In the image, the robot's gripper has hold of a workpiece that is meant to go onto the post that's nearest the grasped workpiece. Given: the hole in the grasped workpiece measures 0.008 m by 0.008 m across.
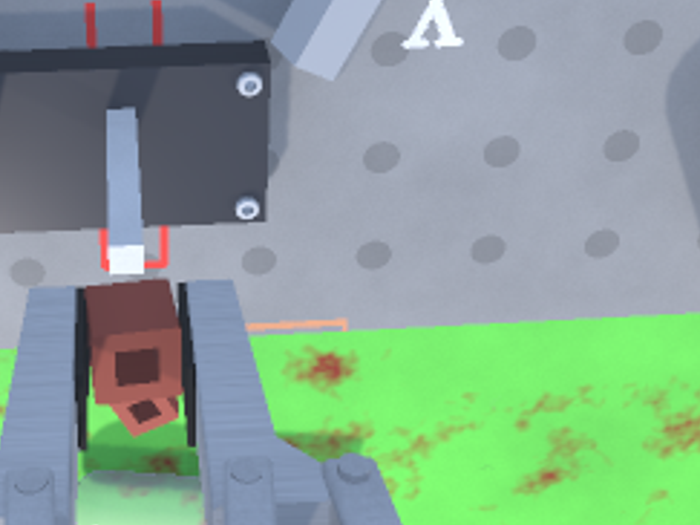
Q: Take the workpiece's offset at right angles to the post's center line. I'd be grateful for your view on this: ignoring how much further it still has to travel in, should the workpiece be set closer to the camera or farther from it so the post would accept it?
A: farther

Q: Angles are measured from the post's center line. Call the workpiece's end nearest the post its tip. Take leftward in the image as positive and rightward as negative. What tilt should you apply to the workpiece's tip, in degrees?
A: -5.8°

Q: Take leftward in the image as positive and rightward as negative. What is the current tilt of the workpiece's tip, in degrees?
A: 5.8°

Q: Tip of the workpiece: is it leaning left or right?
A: Left.
